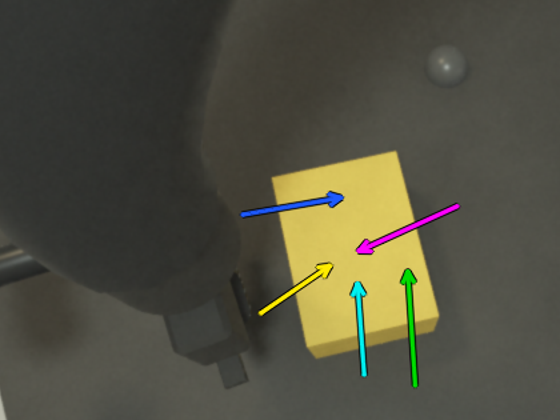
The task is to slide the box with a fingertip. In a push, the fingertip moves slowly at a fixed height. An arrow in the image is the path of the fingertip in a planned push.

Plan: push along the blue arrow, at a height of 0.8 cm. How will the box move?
It slides, and turns clockwise by about 35° (seen from above).
